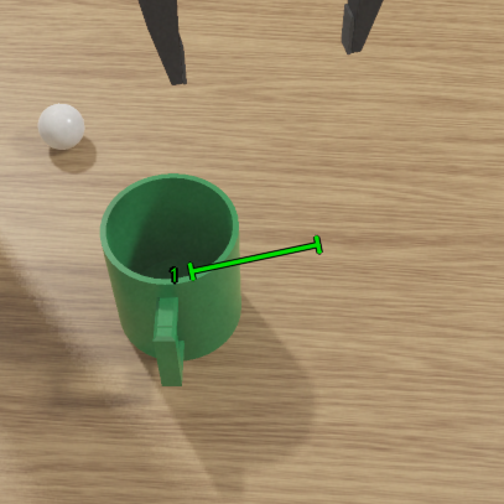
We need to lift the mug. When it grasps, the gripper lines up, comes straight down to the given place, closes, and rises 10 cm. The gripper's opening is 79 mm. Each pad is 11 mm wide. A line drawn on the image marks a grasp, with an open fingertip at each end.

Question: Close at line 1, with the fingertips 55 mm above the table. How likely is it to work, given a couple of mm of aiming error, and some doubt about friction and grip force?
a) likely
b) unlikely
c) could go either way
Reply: a
